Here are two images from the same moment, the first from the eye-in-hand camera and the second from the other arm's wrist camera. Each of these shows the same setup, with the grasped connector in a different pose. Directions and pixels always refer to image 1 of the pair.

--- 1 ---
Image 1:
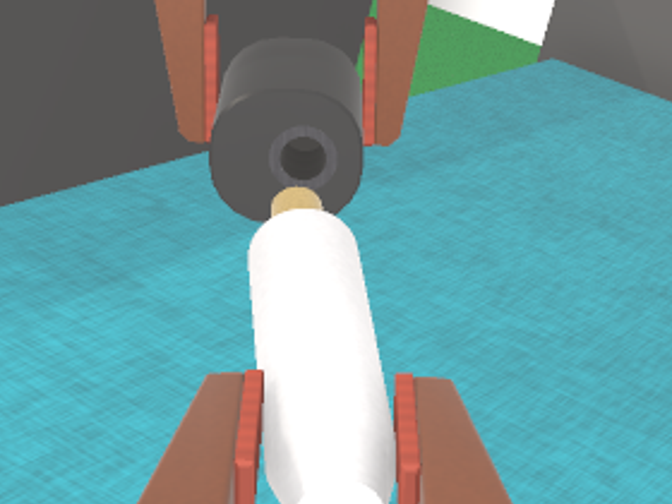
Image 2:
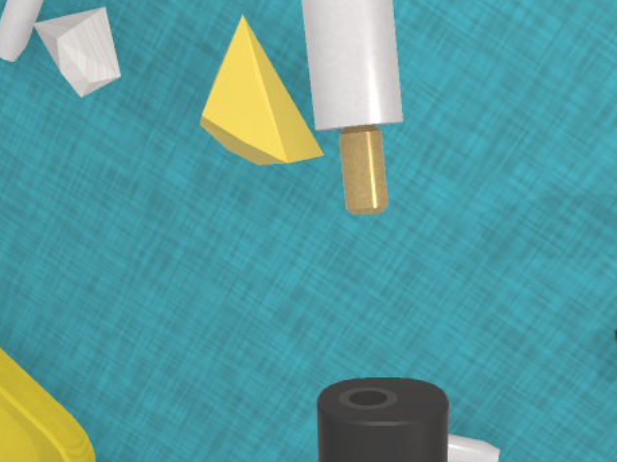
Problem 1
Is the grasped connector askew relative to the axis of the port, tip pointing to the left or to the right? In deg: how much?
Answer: Left, 6°
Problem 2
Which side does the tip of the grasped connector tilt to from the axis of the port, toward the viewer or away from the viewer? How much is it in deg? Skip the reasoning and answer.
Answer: Toward, 7°
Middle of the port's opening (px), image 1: (303,158)

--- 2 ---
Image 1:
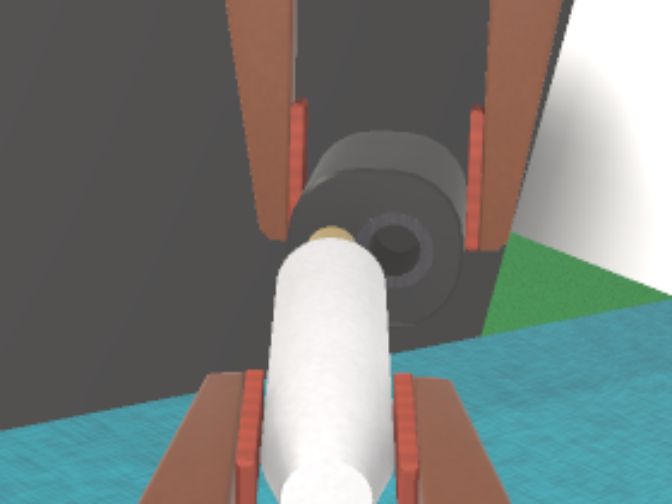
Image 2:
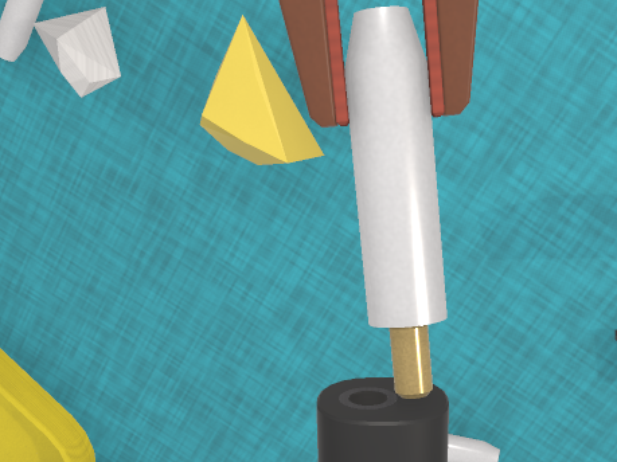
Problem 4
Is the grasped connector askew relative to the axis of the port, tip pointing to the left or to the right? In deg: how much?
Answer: Left, 5°
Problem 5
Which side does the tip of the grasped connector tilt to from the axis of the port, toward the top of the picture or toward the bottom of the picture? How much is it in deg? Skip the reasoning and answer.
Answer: Up, 8°
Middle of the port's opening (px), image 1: (394,250)

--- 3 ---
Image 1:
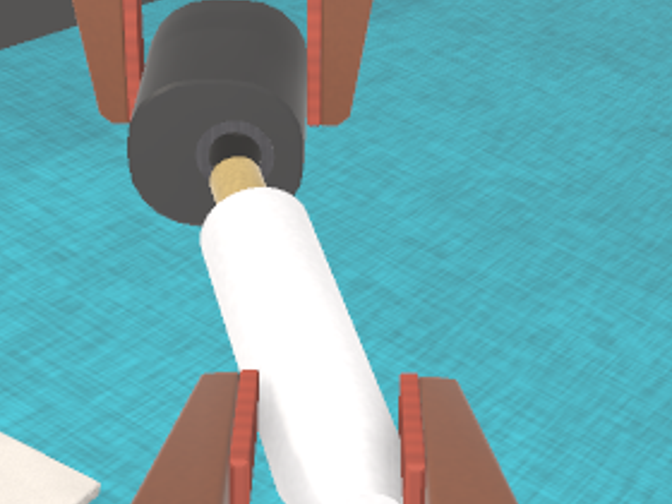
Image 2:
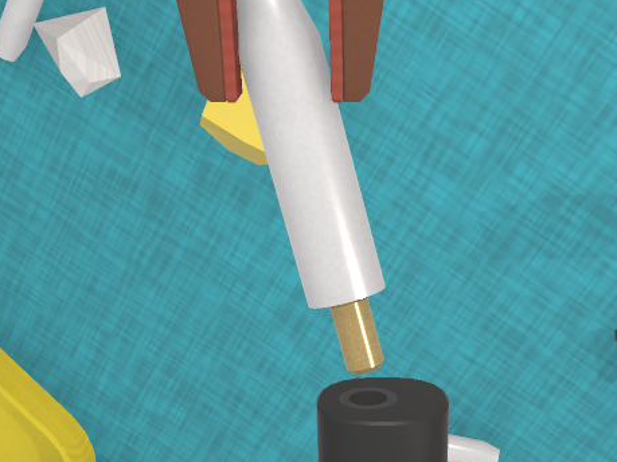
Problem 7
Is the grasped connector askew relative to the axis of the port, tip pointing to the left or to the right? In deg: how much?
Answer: Left, 15°
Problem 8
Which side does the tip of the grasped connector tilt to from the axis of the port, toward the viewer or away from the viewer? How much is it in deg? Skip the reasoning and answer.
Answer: Toward, 4°
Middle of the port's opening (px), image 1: (235,156)

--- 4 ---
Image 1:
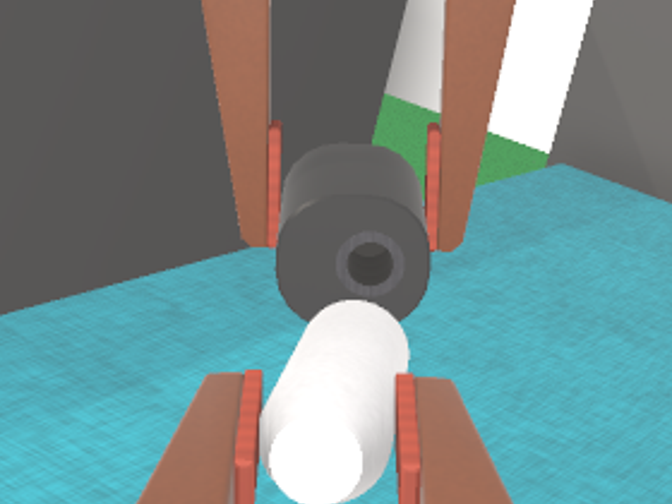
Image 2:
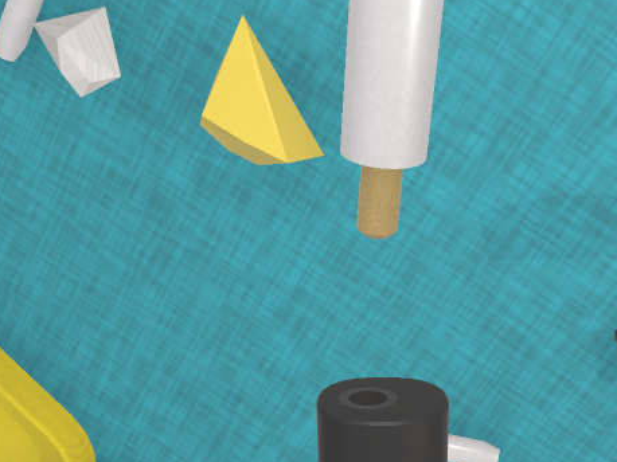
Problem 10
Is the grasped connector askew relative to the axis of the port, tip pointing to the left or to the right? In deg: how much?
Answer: Right, 4°
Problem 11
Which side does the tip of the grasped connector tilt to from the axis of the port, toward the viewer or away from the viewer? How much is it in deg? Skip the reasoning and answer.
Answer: Away, 11°
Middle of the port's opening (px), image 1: (370,264)

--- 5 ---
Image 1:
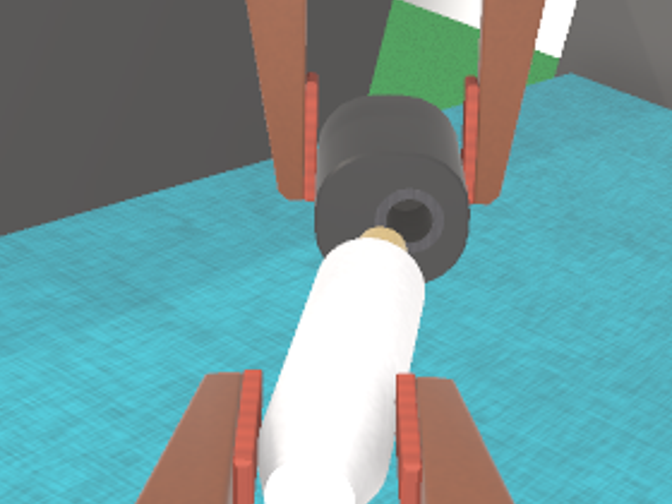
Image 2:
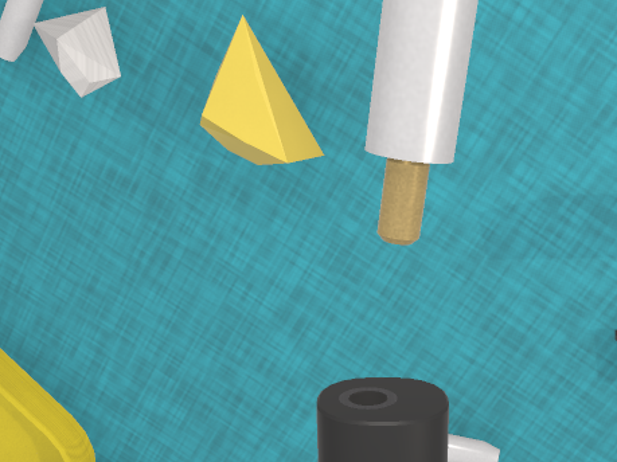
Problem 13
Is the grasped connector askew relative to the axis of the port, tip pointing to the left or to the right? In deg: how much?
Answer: Right, 7°
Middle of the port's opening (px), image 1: (409,221)
